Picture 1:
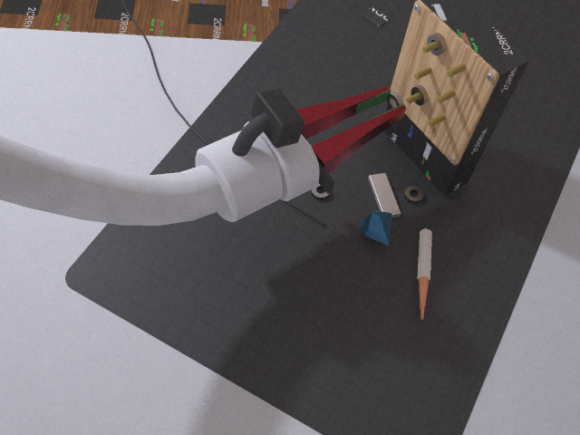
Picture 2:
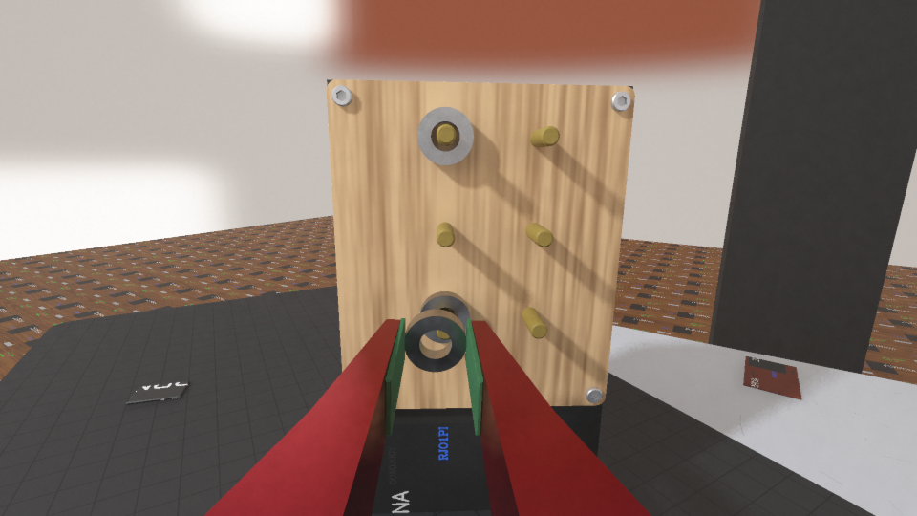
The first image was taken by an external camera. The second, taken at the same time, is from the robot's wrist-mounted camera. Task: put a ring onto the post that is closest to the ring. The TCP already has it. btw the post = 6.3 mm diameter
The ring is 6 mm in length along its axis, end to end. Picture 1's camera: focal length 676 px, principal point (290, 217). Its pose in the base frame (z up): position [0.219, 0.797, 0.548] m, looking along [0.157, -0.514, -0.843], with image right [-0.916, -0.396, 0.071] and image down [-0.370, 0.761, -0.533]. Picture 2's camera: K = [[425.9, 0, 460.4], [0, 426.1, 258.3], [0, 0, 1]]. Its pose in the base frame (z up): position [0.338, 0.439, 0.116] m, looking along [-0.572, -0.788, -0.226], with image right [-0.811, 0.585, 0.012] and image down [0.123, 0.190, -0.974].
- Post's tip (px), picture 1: (408, 100)
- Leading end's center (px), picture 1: (397, 100)
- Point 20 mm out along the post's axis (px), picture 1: (392, 108)
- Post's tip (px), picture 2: (445, 332)
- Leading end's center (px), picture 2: (435, 336)
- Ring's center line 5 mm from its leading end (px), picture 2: (435, 343)
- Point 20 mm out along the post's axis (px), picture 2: (446, 357)
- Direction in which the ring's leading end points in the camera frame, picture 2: [-0.06, -0.29, 0.95]
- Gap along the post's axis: 12 mm
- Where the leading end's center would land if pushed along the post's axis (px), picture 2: (435, 323)
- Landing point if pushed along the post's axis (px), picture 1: (406, 96)
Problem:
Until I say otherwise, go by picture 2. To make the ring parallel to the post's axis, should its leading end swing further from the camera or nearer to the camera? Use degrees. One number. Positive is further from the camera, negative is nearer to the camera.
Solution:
+4
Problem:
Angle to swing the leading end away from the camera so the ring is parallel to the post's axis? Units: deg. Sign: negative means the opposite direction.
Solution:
+4
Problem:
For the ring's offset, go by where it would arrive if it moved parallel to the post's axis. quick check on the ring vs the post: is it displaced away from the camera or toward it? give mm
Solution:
toward the camera, 4 mm
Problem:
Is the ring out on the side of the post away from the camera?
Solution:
No
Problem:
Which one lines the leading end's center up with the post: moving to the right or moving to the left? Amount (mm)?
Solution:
Right, 3 mm
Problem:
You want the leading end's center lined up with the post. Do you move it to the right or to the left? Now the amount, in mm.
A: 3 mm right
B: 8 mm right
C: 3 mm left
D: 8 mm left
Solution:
A
